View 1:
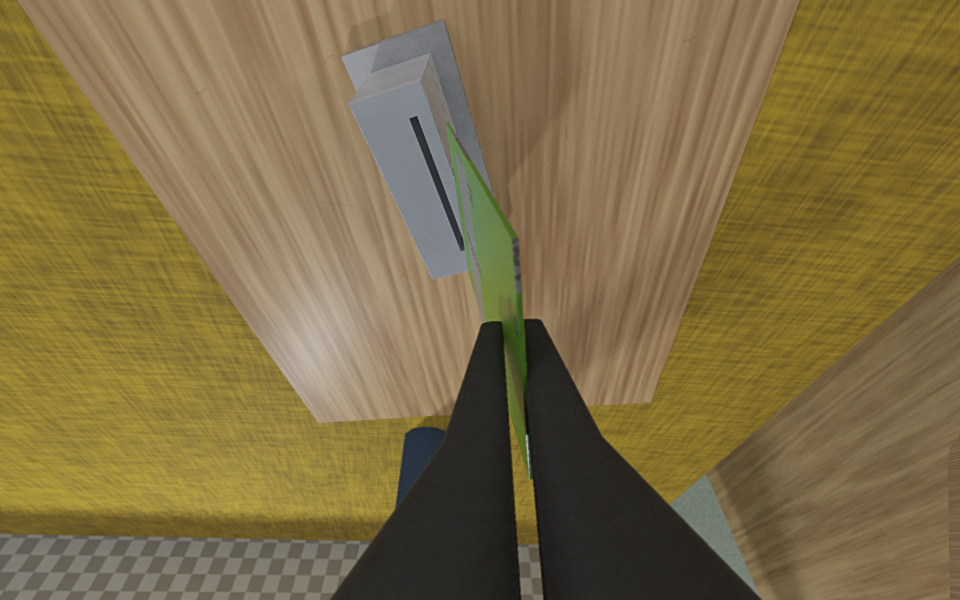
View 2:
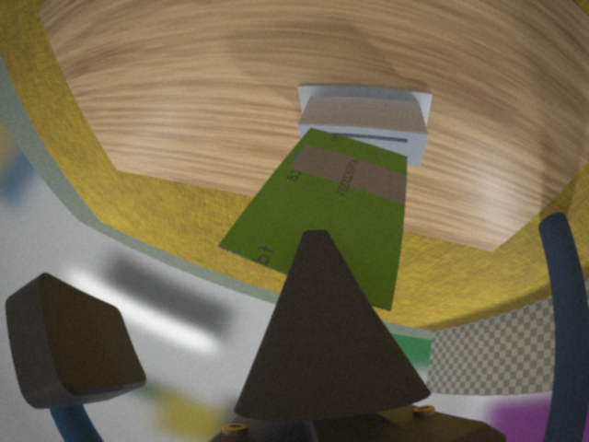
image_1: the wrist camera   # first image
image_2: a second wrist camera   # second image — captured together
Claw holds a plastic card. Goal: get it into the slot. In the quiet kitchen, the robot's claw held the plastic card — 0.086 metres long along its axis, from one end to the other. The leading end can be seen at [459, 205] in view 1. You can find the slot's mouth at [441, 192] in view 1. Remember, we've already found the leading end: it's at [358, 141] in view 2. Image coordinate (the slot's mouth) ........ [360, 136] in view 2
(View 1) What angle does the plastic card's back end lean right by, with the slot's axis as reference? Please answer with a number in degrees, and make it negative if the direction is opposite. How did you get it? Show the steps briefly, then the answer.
Leading end at [459, 205]
50 mm back along its center line: [485, 278]
If it were straight, that would be at [454, 306]
The difference has a component of 27.1 px right
At about 4.07 px/mm, that's 27.1 / 4.07 = 6.7 mm
Its back end leans asin(6.7 / 50) = 8° that way, so its leading end points left
=> 8
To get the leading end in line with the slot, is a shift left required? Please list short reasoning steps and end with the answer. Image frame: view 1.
Leading end at [459, 205], slot at [441, 192]
Gap along the axis ≈ 15.1 mm
Pushed straight in, it lands at [460, 185]
Its miss has a component of 18.2 px right
Scale that way ≈ 2.68 px/mm
Offset = 18.2 / 2.68 = 6.8 mm
=> Yes
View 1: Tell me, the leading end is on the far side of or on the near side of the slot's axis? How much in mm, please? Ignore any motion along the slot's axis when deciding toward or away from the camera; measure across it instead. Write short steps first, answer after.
View 1: leading end at [459, 205], slot at [441, 192]
View 2: leading end at [358, 141], slot at [360, 136]
Let g be the gap along the axis, d the offset away from view 1's camera, and s the offset to the right in view 1
s ≈ 6.8 mm
In view 1 it looks 3.7 mm out along the axis: 0.46 g + 0.89 d - 0.04 s = 3.7
In view 2 it looks -0.9 mm across the axis (right is positive): 0.94 d + 0.34 s = -0.9
Solving: g = 15.2 mm, d = -3.4 mm
=> Near side, 3.4 mm
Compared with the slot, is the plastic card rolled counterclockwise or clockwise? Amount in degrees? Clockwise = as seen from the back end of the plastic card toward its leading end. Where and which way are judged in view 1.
Clockwise, 10°
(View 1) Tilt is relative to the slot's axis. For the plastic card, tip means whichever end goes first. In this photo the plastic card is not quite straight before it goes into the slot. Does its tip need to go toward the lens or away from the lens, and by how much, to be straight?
Toward the lens, 10°
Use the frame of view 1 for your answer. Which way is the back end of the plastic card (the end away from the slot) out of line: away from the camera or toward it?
Toward it
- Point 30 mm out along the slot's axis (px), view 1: [436, 236]
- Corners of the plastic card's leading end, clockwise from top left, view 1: [446, 126], [449, 126], [470, 269], [467, 270]
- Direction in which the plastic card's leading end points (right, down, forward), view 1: [-0.17, -0.54, 0.82]
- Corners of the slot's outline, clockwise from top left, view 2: [314, 131], [407, 138], [407, 142], [315, 135]
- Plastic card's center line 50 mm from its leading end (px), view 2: [335, 199]
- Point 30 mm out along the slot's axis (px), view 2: [357, 170]
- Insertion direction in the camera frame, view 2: [0.24, -0.82, 0.52]
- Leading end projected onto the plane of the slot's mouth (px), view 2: [360, 125]
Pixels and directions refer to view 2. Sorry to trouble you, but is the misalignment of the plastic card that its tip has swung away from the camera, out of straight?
Yes
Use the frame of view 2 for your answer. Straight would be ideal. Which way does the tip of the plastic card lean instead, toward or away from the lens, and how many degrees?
Away from the lens, 11°
